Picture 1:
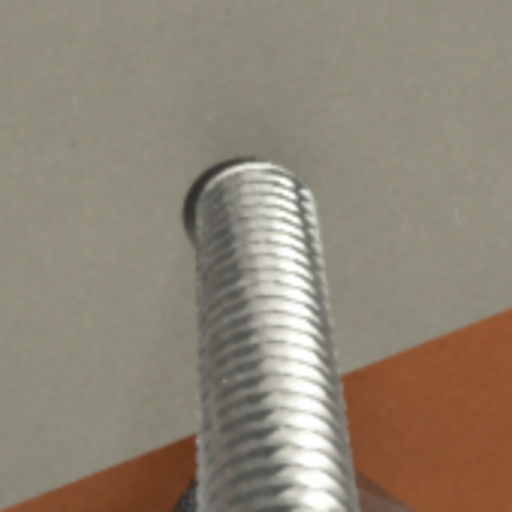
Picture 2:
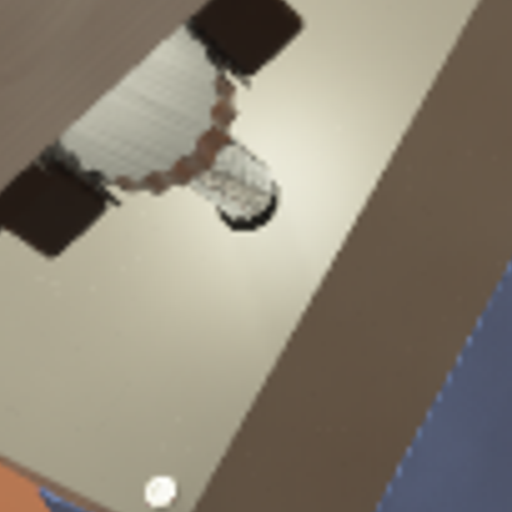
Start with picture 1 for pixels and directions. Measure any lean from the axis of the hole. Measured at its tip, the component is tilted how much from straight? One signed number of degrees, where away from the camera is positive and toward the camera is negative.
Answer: -8°
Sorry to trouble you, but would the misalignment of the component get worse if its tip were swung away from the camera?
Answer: No
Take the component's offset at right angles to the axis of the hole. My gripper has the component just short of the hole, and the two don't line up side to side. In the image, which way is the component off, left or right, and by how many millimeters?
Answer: Right, 0.9 mm
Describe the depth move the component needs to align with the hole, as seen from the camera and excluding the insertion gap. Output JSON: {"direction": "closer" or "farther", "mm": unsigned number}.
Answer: {"direction": "farther", "mm": 1.2}
